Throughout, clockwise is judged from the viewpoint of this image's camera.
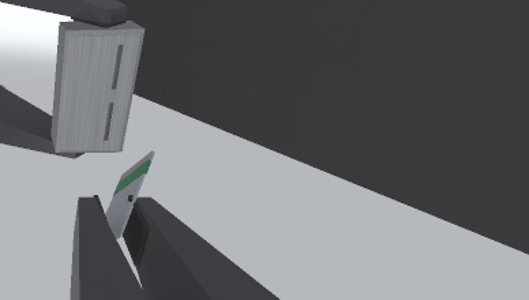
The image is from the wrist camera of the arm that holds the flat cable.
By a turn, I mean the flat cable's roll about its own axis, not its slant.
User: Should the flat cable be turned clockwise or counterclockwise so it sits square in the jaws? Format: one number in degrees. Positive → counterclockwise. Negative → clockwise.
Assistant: 24
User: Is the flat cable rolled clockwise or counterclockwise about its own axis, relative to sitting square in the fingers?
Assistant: Clockwise
